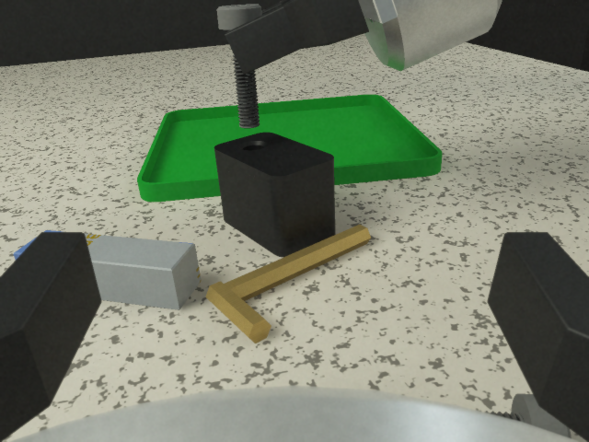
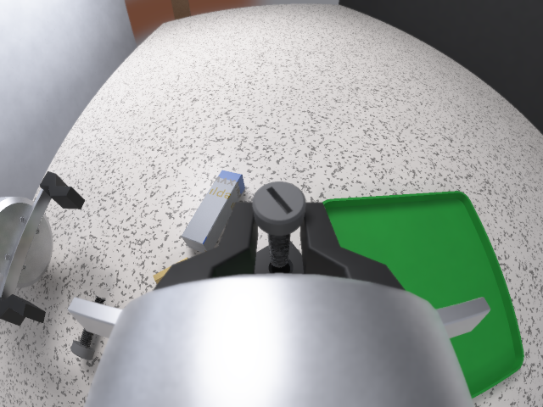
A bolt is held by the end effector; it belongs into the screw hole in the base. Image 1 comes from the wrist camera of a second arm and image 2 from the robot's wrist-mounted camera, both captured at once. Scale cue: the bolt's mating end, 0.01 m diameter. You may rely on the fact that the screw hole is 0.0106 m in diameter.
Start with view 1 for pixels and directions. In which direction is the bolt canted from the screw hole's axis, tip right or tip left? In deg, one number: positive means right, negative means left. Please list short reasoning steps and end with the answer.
Tip at (249, 125)
50 mm back along its center line: (239, 11)
If it were straight, that would be at (238, 11)
The difference has a component of 1.2 px right
At about 2.35 px/mm, that's 1.2 / 2.35 = 0.5 mm
Its back end leans asin(0.5 / 50) = 1° that way, so its tip points left
Answer: -1
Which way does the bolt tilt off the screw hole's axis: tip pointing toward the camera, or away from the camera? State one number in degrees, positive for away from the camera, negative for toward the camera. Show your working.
If it were straight, the bolt would be seen about 73° from end-on
It's seen about 75° from end-on
Its back end leans 75 - 73 = 2° away from the camera, so its tip points toward the camera
Answer: -2
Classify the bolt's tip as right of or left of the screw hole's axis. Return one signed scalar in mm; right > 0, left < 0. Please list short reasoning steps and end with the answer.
Tip at (249, 125), screw hole at (253, 145)
Gap along the axis ≈ 10.0 mm
Pushed straight in, it lands at (251, 146)
Its miss has a component of 1.7 px left
Scale that way ≈ 2.09 px/mm
Offset = 1.7 / 2.09 = 0.8 mm
Answer: -0.8
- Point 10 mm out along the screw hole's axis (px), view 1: (251, 125)
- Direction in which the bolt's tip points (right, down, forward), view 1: [0.05, 0.90, 0.43]
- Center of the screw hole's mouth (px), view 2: (280, 267)
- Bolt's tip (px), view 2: (279, 259)
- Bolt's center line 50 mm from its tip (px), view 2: (279, 203)
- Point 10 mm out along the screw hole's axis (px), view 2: (280, 260)
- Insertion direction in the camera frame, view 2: [0.03, 0.62, 0.79]
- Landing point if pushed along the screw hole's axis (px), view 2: (279, 266)
